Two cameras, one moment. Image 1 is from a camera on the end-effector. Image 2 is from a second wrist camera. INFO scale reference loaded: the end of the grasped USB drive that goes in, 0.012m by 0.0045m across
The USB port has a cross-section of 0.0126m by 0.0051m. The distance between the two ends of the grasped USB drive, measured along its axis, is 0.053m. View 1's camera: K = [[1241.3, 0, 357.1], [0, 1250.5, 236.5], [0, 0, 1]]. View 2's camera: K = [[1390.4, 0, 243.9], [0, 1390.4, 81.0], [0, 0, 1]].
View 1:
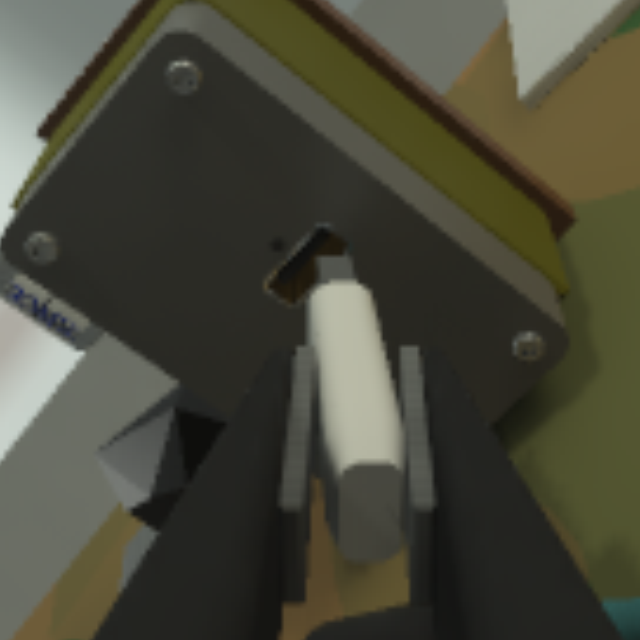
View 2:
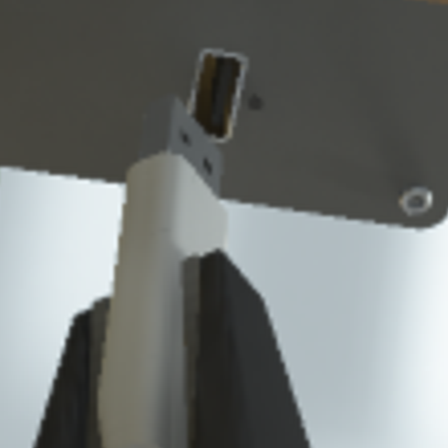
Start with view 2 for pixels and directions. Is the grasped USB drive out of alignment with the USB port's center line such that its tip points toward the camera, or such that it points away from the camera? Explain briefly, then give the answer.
If it were straight, the grasped USB drive would be seen about 33° from end-on
It's seen about 41° from end-on
Its rear end leans 41 - 33 = 8° away from the camera, so its tip points toward the camera
So: Toward

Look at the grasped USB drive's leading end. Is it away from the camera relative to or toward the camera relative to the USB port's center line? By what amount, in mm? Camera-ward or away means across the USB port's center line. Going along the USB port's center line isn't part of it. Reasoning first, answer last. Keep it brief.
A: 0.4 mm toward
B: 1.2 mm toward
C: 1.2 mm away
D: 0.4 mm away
View 2: tip at (184, 129), USB port at (215, 96)
View 1: tip at (334, 296), USB port at (307, 266)
Let g be the gap along the axis, d the offset away from view 2's camera, and s the offset to the right in view 2
s ≈ -3.8 mm
In view 2 it looks 4.4 mm out along the axis: 0.53 g + 0.85 d + 0.02 s = 4.4
In view 1 it looks 3.7 mm out along the axis: 0.46 g - 0.78 d - 0.42 s = 3.7
Solving: g = 6.6 mm, d = 1.2 mm
So: C

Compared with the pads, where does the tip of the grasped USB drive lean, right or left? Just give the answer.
Right

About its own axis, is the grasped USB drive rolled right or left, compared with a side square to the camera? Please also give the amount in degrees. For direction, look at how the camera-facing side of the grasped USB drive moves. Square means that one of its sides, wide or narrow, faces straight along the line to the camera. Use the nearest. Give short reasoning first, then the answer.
Across its tip, its midline runs from (169, 136) to (199, 123)
Square to the camera, that would run from (166, 128) to (201, 131)
So it's rolled about 35° left
So: Left, 35°

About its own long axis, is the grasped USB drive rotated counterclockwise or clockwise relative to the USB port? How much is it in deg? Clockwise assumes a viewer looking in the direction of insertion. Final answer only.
Counterclockwise, 41°

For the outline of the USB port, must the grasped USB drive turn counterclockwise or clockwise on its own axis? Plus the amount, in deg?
Clockwise, 41°

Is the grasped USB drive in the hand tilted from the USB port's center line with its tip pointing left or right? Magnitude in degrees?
Right, 1°
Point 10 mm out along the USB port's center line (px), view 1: (304, 301)
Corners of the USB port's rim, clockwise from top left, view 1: (322, 224), (350, 246), (293, 306), (265, 286)
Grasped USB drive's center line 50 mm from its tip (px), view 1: (368, 498)
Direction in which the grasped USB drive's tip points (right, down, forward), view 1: [-0.08, -0.35, 0.93]
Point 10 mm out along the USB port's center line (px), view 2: (214, 138)
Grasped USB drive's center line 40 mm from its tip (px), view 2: (162, 376)
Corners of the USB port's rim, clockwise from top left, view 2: (204, 52), (243, 58), (225, 138), (188, 132)
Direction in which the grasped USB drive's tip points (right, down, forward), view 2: [0.02, -0.62, 0.78]
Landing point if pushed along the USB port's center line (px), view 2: (185, 102)
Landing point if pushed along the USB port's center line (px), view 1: (335, 273)
